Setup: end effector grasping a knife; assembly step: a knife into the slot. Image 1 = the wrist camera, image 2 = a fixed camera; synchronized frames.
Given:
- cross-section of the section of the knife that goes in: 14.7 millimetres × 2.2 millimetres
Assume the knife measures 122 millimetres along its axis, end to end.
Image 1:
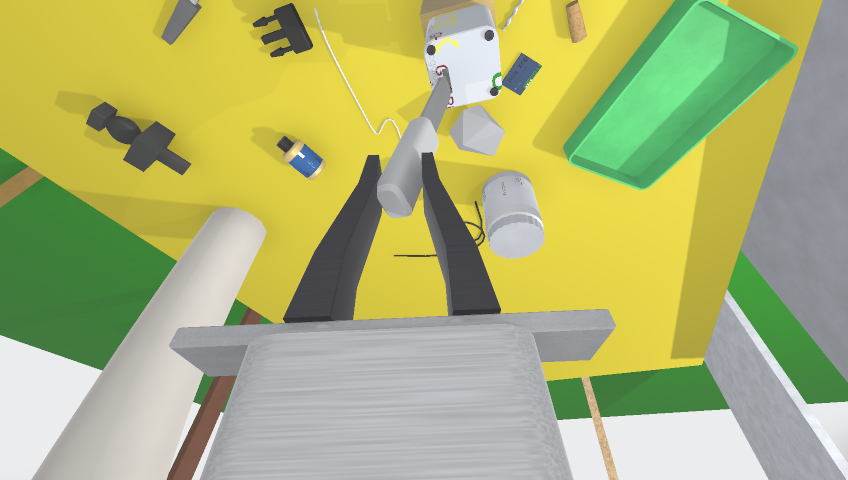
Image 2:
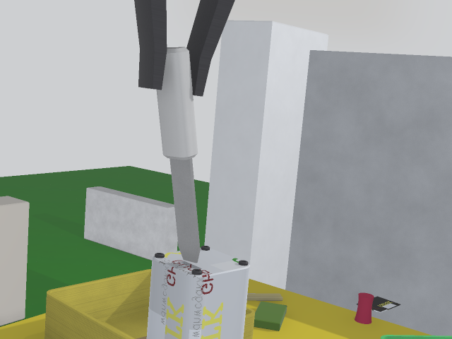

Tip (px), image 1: [447, 83]
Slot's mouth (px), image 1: [447, 81]
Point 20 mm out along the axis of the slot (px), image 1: [447, 94]
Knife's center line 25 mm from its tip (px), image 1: [439, 100]
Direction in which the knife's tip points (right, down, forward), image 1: [0.24, -0.73, 0.64]
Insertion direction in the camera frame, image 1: [0.05, -0.73, 0.69]
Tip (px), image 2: [190, 261]
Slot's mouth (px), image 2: [190, 265]
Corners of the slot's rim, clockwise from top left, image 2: [178, 261], [183, 260], [202, 268], [196, 269]
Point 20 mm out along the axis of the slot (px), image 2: [192, 231]
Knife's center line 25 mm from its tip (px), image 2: [186, 220]
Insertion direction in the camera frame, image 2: [-0.08, 0.99, 0.15]
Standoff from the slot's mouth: 2 mm
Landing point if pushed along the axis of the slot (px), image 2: [190, 265]
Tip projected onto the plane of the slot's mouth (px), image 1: [447, 81]
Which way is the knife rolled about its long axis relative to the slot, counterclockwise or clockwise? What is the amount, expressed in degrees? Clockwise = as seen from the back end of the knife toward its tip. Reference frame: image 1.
Counterclockwise, 10.7°
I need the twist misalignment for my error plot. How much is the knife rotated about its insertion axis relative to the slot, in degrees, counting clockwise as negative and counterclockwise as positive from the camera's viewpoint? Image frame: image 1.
10.7°
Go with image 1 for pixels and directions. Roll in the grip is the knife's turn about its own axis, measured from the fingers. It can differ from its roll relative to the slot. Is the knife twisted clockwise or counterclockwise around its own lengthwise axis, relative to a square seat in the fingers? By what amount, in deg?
Counterclockwise, 22.7°
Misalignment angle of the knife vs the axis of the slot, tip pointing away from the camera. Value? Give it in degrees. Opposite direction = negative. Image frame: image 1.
-1.3
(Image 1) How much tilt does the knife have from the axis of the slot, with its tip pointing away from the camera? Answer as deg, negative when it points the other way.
-1.3
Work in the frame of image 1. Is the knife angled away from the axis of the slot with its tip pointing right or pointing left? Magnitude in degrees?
Right, 11.2°
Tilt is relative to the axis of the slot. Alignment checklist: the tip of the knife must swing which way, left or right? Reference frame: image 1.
left
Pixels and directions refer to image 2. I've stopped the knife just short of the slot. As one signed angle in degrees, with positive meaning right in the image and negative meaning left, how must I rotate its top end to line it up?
9.1°
